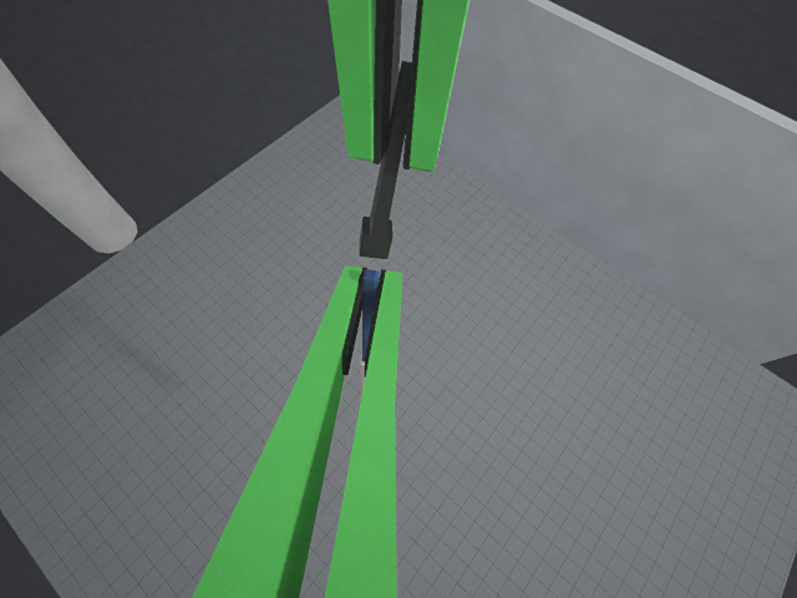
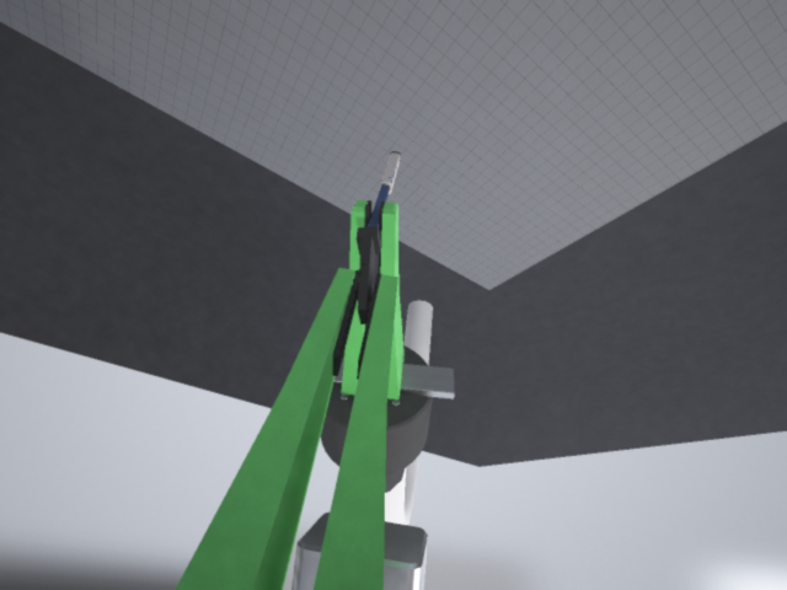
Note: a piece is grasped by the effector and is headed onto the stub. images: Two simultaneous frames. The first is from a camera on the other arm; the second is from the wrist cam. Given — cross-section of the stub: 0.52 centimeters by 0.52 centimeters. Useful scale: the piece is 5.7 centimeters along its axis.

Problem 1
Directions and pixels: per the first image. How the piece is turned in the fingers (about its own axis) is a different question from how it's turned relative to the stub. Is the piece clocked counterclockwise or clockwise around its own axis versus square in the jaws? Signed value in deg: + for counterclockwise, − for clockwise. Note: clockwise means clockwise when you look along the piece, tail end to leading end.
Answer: 13

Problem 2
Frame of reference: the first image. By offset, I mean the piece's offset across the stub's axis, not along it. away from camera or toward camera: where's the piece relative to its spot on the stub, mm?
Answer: away from camera, 3.2 mm

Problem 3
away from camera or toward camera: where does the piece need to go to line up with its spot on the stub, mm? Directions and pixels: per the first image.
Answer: toward camera, 3.2 mm

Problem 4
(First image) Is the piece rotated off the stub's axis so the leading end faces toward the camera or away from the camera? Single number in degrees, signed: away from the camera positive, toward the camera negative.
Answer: 1

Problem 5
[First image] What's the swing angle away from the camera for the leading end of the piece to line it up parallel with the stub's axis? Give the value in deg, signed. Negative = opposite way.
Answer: -1

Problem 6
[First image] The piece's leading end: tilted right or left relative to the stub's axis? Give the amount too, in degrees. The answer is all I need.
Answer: 7° left
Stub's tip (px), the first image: (371, 273)
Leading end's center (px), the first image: (373, 248)
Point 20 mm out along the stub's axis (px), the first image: (372, 227)
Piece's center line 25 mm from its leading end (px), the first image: (385, 186)
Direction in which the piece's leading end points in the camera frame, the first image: [-0.19, 0.65, 0.74]
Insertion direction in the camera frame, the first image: [-0.07, 0.67, 0.74]
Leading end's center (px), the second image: (369, 235)
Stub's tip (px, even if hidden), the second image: (371, 232)
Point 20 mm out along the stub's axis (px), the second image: (365, 254)
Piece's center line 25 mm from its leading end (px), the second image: (367, 265)
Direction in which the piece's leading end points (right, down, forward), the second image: [-0.01, -0.62, 0.78]
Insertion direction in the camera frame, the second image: [0.11, -0.62, 0.78]
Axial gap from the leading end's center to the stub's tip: 8.6 mm
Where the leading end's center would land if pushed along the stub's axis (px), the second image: (371, 226)
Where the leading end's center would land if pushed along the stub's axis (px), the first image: (372, 266)
